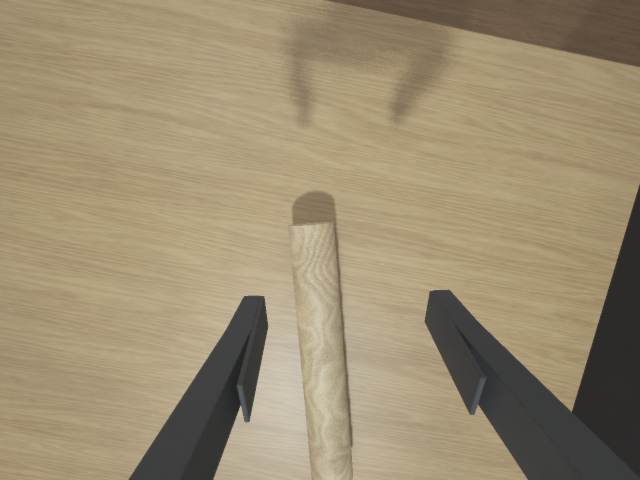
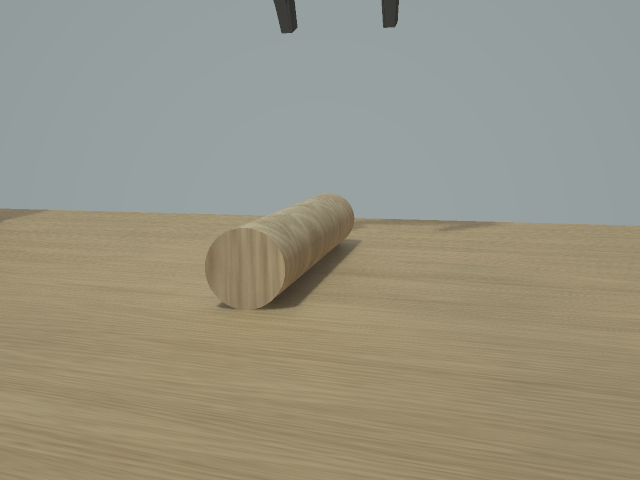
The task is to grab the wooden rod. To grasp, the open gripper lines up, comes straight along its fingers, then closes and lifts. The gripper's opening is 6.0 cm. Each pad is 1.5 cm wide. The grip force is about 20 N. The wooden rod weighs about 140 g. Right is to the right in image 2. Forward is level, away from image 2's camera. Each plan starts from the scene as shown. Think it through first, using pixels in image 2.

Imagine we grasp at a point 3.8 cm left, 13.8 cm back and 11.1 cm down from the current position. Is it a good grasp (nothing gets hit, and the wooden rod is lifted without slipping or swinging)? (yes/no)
Open fingertips: (217, 218) and (332, 219)
Their height above the table: 3.5 cm
Way in: clear.
The fingers overlap it by 0.4 cm from their tips.
They meet a corner or a slope.
That's too steep for friction to hold.
Answer: no

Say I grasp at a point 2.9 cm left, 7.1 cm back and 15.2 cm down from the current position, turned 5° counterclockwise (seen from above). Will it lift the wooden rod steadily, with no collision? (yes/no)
Open fingertips: (247, 276) and (347, 277)
Their height above the table: -0.6 cm
Way in: a finger hits the table at (348, 270).
Answer: no

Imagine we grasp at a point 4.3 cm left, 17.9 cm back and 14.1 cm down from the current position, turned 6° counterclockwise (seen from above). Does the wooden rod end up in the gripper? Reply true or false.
Open fingertips: (194, 293) and (324, 294)
Their height above the table: 0.5 cm
Way in: clear.
The fingers overlap it by 3.2 cm from their tips.
Width at the pads: 3.6 cm
Once gripped, the pads press on it head-on.
Weight: about 140 g
Center of mass: (296, 237)
The pads can hold that.
Answer: true

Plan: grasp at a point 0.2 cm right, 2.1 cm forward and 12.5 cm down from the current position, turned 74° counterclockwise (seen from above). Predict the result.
Open fingertips: (324, 219) and (364, 211)
Their height above the table: 2.1 cm
Way in: a finger hits the wooden rod at (326, 199).
Answer: A finger hits the wooden rod on the way in.

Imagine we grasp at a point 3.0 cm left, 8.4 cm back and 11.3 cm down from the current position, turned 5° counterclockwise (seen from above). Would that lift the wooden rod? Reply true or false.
Open fingertips: (241, 212) and (345, 211)
Their height above the table: 3.4 cm
Way in: clear.
The fingers overlap it by 0.6 cm from their tips.
They meet a corner or a slope.
That's too steep for friction to hold.
Answer: false

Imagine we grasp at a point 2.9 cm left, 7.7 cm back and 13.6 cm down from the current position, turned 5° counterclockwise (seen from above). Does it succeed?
Open fingertips: (246, 250) and (348, 250)
Their height above the table: 1.1 cm
Way in: clear.
The fingers overlap it by 3.0 cm from their tips.
Width at the pads: 3.6 cm
Once gripped, the pads press on it head-on.
Weight: about 140 g
Center of mass: (296, 237)
The pads can hold that.
Answer: Yes

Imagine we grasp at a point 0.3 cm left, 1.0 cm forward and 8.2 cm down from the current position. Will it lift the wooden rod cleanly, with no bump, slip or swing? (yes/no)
Open fingertips: (293, 154) and (379, 153)
Their height above the table: 6.4 cm
Way in: clear.
Between the pads: nothing. They close 2.7 cm short of it.
Answer: no

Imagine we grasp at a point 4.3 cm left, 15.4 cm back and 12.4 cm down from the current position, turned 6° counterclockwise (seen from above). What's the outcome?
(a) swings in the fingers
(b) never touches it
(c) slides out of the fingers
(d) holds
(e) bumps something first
Open fingertips: (202, 248) and (324, 248)
Their height above the table: 2.3 cm
Way in: clear.
The fingers overlap it by 1.7 cm from their tips.
Width at the pads: 3.5 cm
Once gripped, the pads press on it about 5° from head-on.
Weight: about 140 g
Center of mass: (296, 237)
The pads can hold that.
Answer: d
